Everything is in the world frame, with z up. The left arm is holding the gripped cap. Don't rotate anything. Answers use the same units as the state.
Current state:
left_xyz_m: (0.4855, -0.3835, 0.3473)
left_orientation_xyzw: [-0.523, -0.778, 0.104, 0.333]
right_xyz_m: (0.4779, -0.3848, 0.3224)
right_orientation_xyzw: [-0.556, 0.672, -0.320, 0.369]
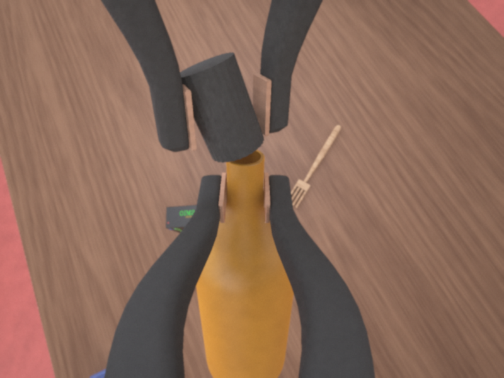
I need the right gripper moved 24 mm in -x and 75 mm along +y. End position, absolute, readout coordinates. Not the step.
(0.4539, -0.3098, 0.3224)
